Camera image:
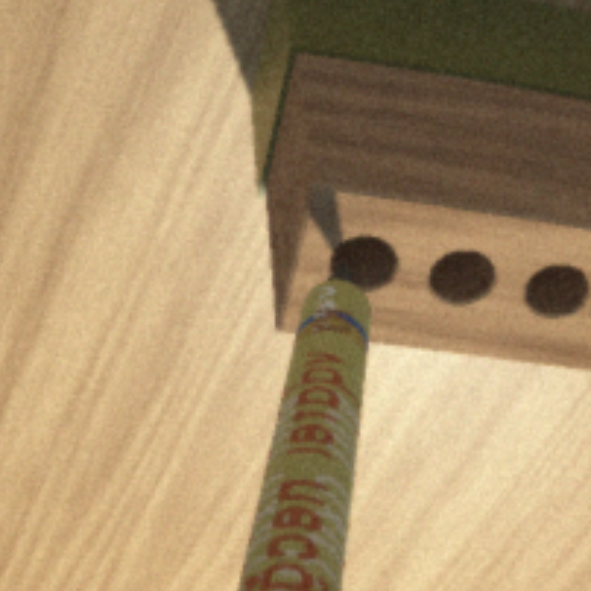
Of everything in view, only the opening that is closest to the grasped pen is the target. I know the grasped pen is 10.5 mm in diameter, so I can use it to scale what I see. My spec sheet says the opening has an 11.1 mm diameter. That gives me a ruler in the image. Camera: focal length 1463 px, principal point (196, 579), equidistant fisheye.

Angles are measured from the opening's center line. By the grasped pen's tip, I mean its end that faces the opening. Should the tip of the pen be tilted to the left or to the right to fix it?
The tip should be tilted to the left.
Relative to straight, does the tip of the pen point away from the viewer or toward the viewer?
away
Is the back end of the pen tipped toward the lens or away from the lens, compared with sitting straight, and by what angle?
Toward the lens, 20°
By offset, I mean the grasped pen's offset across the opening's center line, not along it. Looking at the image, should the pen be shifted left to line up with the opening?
No
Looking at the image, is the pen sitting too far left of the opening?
Yes
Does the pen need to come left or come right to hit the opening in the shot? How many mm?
Right, 3 mm
